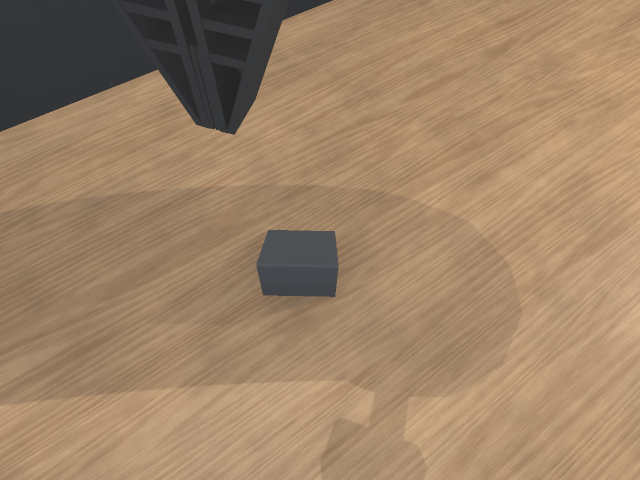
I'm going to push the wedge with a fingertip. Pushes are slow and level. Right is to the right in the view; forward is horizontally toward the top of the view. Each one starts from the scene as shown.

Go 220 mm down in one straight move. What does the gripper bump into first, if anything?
The table

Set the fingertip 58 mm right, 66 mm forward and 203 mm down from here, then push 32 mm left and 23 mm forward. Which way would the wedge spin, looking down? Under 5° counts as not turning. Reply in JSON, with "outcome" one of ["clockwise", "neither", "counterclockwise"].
{"outcome": "counterclockwise"}

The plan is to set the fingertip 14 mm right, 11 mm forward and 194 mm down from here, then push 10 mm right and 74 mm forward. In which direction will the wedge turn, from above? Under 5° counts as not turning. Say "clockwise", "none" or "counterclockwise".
counterclockwise

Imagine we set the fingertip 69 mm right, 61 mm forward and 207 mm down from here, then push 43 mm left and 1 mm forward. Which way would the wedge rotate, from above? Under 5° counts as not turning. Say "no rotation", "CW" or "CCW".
CW

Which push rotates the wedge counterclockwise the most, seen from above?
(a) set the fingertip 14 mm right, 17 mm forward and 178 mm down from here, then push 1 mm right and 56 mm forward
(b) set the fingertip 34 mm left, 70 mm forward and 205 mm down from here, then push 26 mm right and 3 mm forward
(a)

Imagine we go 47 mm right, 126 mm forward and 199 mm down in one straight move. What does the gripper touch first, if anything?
Nothing
